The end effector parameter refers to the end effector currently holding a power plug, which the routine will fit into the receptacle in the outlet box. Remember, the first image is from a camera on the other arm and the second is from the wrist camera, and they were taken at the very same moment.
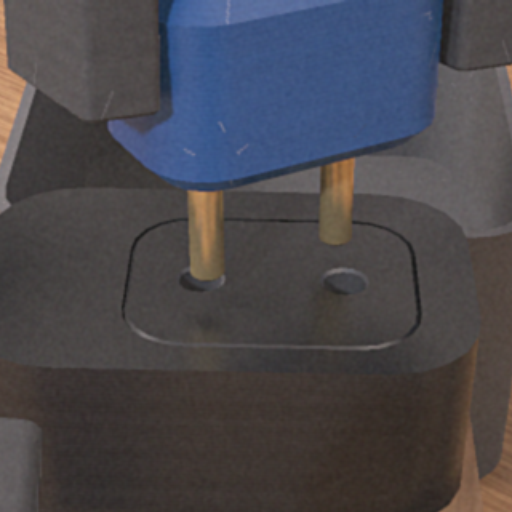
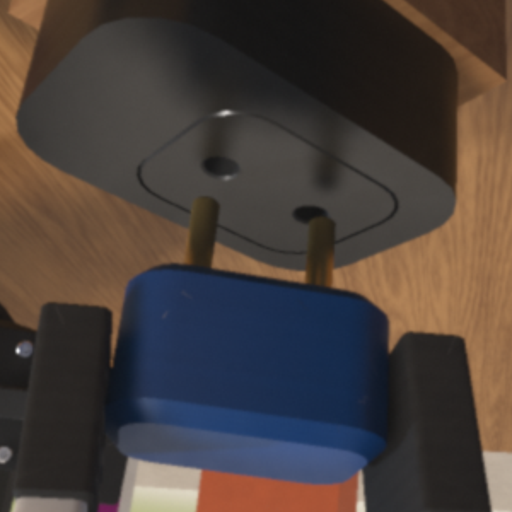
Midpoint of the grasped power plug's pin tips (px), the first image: [272, 257]
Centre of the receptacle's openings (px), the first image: [272, 279]
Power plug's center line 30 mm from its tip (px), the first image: [272, 36]
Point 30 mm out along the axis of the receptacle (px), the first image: [277, 68]
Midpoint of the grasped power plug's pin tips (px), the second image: [265, 211]
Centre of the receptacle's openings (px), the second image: [267, 192]
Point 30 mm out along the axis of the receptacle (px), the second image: [247, 366]
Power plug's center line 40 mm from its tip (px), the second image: [239, 453]
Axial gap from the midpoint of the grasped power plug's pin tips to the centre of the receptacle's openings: 3.6 mm
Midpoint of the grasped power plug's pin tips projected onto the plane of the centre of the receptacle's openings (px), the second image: [267, 192]
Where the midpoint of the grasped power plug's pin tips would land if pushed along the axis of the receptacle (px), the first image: [272, 280]

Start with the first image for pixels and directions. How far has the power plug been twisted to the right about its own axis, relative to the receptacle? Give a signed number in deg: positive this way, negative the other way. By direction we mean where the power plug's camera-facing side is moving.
30

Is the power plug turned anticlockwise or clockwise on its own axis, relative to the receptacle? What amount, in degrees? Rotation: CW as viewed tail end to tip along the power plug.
Anticlockwise, 30°

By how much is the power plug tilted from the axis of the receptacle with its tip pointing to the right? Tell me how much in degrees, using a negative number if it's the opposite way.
1

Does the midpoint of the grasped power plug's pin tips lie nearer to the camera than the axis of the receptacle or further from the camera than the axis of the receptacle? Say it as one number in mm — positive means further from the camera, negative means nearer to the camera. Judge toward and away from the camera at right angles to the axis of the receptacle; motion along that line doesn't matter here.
-0.1

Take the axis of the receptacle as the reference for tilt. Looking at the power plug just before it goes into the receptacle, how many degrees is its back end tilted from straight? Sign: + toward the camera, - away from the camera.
-3°

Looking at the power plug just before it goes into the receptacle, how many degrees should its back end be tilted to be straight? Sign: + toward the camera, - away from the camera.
+3°

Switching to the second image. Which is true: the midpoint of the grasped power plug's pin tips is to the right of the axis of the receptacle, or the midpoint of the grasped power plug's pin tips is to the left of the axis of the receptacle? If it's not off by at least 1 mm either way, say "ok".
ok
